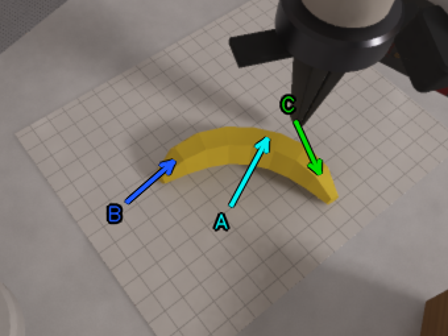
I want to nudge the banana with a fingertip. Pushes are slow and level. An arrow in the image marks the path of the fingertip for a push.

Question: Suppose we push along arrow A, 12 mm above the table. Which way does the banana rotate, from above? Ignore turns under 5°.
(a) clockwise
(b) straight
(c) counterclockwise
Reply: c
